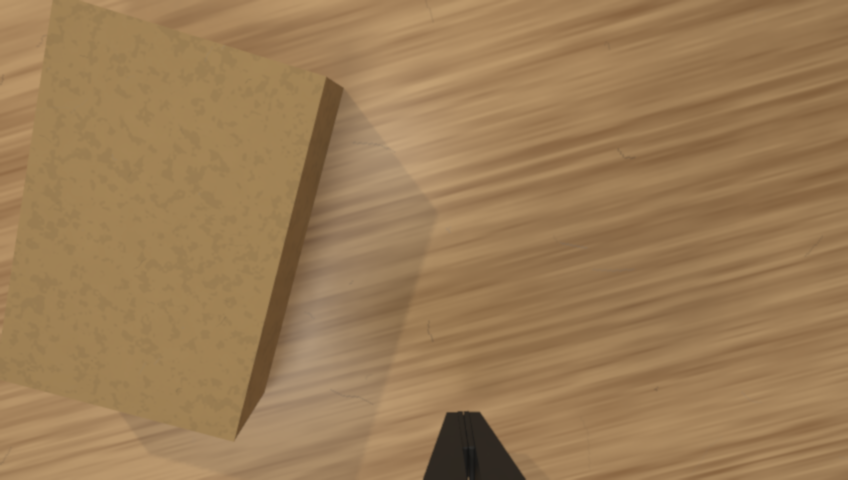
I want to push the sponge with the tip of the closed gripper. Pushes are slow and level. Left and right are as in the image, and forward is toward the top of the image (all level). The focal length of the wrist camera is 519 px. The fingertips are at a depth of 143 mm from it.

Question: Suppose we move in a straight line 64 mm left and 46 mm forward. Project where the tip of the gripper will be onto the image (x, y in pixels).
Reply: (218, 263)

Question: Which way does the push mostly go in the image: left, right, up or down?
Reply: left

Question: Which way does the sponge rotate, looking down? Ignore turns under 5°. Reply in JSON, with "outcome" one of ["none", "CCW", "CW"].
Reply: {"outcome": "none"}
